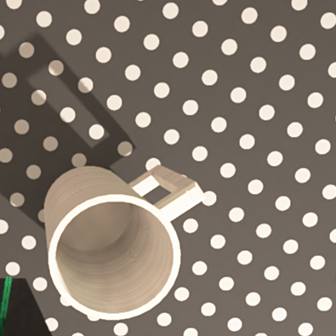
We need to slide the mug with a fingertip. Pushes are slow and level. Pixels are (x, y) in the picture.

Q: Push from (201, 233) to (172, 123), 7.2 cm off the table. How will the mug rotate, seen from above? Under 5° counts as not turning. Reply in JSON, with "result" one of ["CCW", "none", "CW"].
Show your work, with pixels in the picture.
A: In the picture, it goes mostly up.
The center of mass is at (104, 221). Projected to the push's height, it's at (113, 235).
The push's line passes right of the center of mass.
Pushing up, right of the center of mass, turns it counterclockwise.
Answer: {"result": "CCW"}
